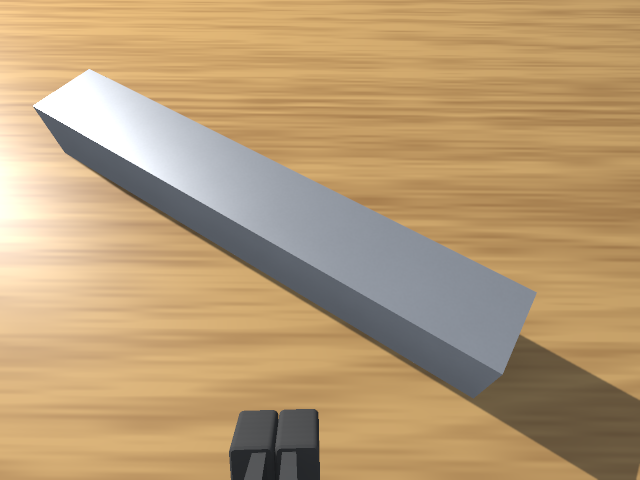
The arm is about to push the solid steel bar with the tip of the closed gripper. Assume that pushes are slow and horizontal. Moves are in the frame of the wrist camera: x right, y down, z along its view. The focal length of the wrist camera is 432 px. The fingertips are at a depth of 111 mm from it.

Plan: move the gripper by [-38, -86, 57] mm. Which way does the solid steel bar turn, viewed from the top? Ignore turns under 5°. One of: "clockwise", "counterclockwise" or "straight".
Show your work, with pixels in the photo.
The push goes from [280, 444] to [196, 154].
In the photo, it goes mostly up.
The center of mass is at [251, 207]. Projected to the push's height, it's at [252, 213].
The push's line passes left of the center of mass.
Pushing up, left of the center of mass, turns it clockwise.
Answer: clockwise

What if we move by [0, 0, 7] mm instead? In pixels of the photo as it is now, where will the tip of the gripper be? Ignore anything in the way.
[282, 432]
